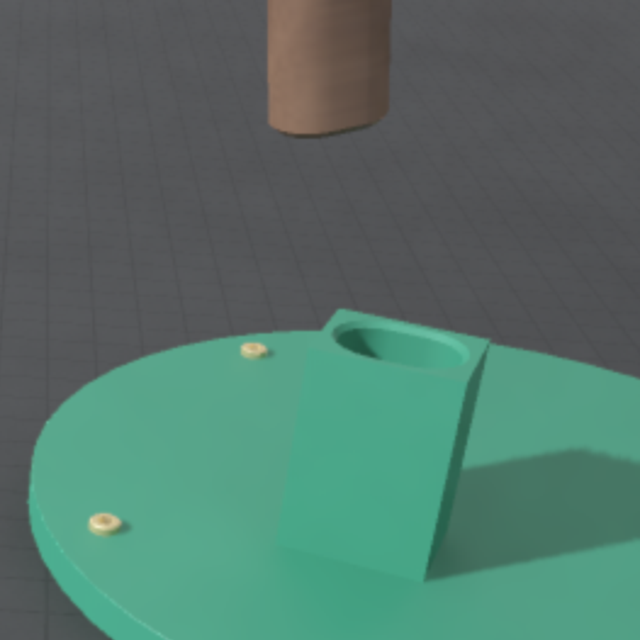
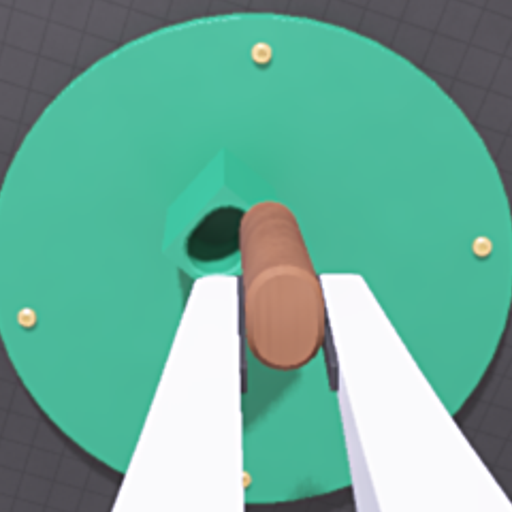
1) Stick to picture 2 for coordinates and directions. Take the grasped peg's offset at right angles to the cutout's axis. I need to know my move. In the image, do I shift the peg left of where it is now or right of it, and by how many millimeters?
Left of it, 9.4 mm
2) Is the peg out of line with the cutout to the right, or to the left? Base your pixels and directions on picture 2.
right
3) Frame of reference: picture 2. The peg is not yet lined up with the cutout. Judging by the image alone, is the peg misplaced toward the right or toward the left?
Toward the right
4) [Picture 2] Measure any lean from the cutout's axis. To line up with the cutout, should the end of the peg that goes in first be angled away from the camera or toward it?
toward
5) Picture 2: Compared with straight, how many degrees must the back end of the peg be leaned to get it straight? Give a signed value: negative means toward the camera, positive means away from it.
+10°
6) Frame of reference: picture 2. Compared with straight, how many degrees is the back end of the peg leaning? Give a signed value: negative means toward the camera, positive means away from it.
-10°
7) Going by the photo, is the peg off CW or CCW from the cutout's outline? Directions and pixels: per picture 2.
It's off 42° CCW.
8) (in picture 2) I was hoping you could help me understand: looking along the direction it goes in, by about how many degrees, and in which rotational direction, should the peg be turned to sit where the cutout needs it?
42° clockwise
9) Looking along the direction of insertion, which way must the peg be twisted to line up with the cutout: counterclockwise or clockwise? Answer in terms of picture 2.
clockwise
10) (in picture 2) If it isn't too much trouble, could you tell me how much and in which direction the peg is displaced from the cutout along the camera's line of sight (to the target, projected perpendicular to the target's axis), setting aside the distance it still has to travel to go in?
10.0 mm toward the camera
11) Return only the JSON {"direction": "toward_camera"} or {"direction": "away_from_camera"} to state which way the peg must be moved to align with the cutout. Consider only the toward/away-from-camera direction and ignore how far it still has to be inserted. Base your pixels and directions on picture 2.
{"direction": "away_from_camera"}
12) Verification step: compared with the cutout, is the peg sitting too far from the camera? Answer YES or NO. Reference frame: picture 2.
NO
